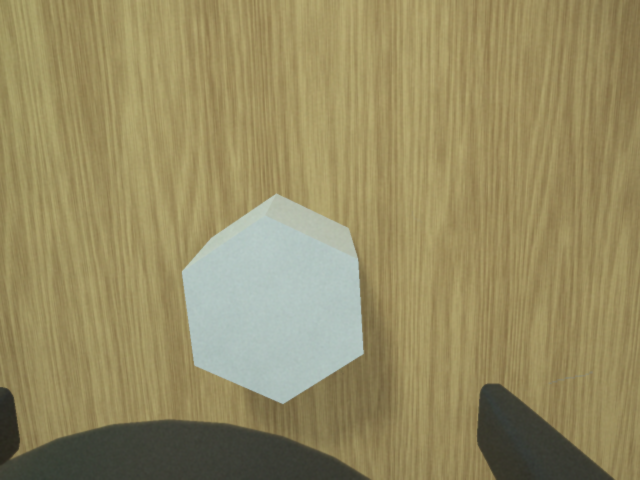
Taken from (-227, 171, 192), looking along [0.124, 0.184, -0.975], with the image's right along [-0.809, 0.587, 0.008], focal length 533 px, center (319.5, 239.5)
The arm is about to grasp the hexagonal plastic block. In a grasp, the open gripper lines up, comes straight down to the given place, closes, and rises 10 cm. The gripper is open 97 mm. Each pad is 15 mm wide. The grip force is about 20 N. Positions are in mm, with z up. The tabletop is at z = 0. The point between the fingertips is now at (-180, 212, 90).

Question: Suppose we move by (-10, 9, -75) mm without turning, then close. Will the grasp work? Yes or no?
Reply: Yes
